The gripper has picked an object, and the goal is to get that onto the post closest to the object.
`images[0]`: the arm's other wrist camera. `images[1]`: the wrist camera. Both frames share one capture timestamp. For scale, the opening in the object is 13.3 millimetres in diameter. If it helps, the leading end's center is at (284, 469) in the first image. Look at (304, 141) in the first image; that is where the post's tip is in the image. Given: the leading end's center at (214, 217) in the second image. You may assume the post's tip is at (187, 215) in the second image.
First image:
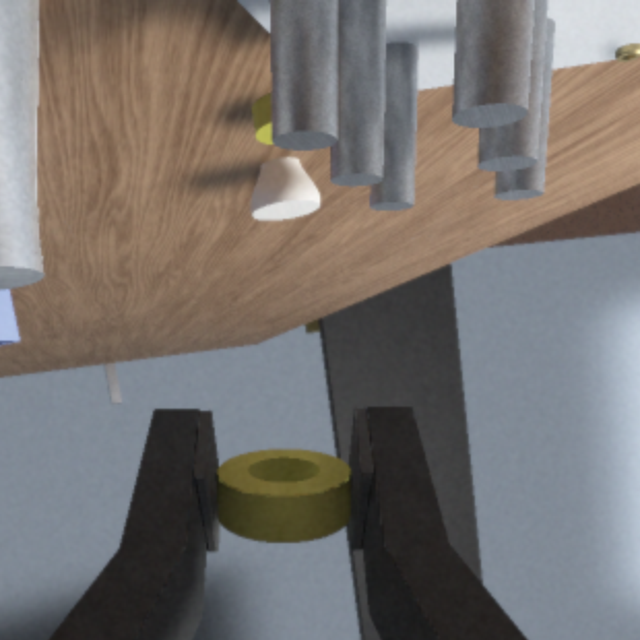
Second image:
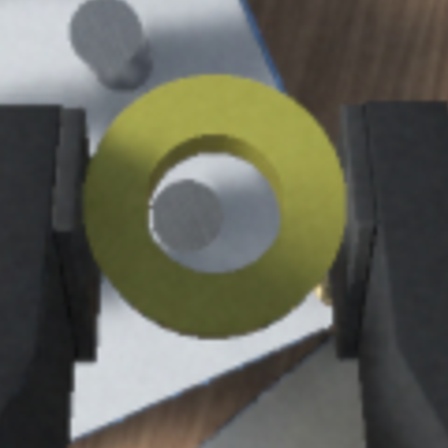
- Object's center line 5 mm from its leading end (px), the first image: (284, 494)
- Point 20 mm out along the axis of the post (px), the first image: (305, 268)
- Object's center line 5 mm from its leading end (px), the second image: (214, 209)
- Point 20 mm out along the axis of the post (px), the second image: (183, 216)
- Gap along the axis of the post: 55.3 mm
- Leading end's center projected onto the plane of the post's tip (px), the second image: (214, 216)
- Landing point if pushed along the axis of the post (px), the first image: (279, 141)
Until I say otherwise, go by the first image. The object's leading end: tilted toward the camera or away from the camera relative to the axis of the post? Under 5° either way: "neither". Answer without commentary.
Toward
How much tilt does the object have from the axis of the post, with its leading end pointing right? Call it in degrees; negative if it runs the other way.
1
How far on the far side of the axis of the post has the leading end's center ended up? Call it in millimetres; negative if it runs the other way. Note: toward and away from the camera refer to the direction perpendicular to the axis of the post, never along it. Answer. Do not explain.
-0.2
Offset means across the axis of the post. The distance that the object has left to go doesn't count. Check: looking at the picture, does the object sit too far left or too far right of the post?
Too far left
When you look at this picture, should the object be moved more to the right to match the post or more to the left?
right
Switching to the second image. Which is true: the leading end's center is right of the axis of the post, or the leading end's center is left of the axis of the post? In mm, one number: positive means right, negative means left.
4.1
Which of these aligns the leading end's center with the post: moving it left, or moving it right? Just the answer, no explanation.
Left
